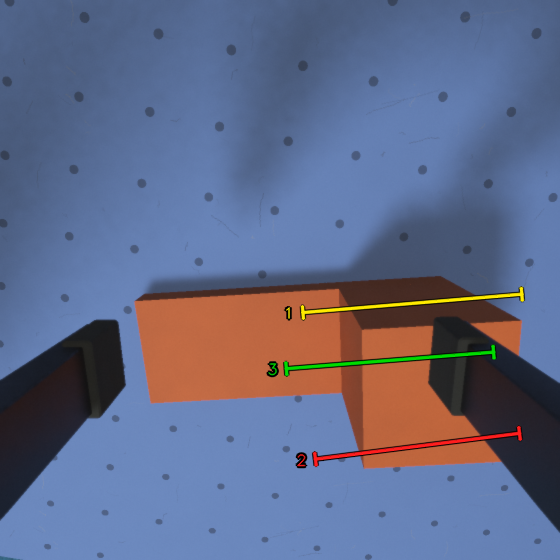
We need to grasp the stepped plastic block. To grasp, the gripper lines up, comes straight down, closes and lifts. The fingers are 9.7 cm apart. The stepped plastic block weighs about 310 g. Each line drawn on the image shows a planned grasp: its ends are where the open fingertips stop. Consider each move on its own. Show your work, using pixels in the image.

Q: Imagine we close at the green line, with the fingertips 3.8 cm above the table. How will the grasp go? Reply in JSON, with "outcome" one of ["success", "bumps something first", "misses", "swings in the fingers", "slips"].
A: Open fingertips: [286, 368] and [493, 352]
Way in: clear.
The fingers overlap it by 3.4 cm from their tips.
Width at the pads: 5.7 cm
Once gripped, the pads press on it head-on.
Weight: about 310 g
Center of mass: [358, 353], 2.1 cm horizontally from the middle of where it's gripped
The pads can hold that.
Answer: {"outcome": "success"}

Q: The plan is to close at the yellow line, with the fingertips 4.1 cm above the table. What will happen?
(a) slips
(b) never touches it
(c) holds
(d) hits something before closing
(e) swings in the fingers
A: Open fingertips: [302, 312] and [521, 294]
Way in: clear.
The fingers overlap it by 3.1 cm from their tips.
Width at the pads: 5.7 cm
Once gripped, the pads press on it head-on.
Weight: about 310 g
Center of mass: [358, 353], 3.4 cm horizontally from the middle of where it's gripped
The pads can hold that.
Answer: c
